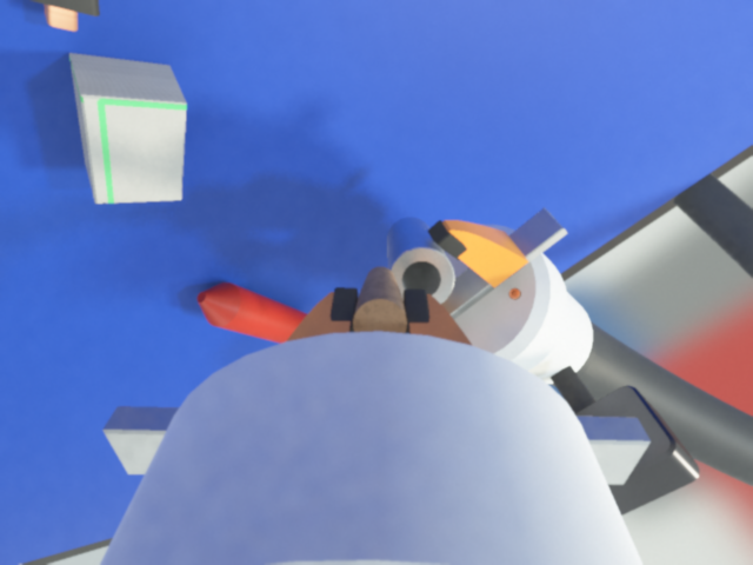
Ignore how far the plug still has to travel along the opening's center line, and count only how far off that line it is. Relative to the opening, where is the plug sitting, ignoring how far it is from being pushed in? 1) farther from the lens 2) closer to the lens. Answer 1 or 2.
2
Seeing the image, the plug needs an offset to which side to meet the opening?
The right
